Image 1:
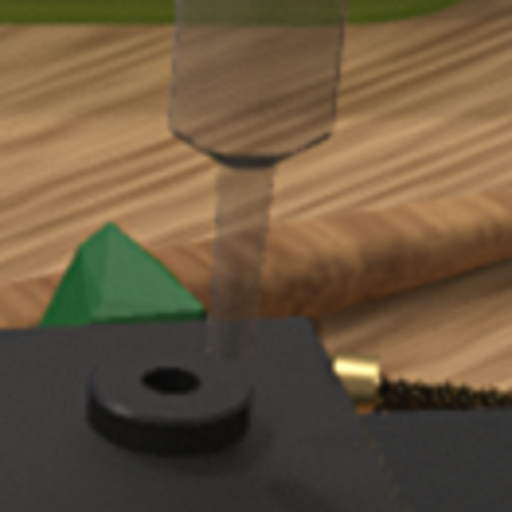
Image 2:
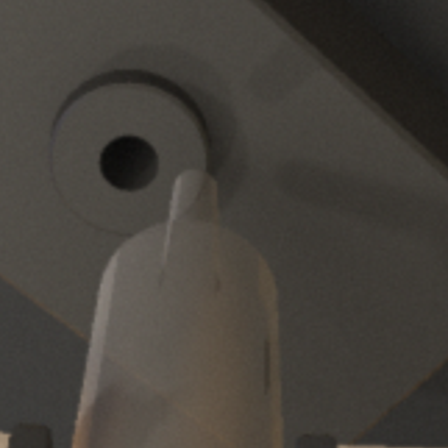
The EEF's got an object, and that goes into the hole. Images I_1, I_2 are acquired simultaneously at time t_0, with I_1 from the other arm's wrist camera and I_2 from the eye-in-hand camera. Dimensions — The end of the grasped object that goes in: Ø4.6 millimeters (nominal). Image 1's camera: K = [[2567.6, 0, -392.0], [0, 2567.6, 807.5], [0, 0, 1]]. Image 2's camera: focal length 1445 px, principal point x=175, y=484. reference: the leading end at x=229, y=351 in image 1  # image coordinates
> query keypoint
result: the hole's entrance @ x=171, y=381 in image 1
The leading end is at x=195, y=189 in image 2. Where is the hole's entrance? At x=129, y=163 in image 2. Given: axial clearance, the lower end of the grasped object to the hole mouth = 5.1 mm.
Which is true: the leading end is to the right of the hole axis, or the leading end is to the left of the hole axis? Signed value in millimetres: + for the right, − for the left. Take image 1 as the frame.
+5
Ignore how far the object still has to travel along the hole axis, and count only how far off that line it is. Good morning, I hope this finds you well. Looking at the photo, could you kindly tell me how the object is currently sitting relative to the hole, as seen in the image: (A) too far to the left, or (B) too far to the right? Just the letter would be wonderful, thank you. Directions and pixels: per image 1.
B
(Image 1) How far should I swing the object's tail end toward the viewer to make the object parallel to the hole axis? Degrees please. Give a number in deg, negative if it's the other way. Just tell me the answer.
+1.5
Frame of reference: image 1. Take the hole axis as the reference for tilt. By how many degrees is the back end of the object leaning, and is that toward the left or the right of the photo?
1.8°, toward the left.
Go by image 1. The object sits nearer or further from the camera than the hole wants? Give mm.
Nearer, 3 mm.
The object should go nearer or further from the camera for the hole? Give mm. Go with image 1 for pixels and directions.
Further, 3 mm.
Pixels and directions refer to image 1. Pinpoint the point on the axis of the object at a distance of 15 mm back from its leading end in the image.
x=245, y=184
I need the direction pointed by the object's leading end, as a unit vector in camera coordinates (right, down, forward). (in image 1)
[0.06, 0.81, 0.58]
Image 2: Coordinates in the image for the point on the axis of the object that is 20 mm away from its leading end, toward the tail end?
x=188, y=301
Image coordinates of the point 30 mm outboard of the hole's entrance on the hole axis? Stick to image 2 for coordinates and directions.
x=119, y=332
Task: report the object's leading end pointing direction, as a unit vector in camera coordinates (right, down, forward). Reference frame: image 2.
[0.04, -0.58, 0.81]
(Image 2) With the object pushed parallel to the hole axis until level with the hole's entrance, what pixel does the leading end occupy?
x=194, y=165
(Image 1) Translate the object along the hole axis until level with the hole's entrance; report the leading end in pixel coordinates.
x=223, y=404
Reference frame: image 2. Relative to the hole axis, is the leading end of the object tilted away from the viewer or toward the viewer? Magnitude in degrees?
Away, 0.2°
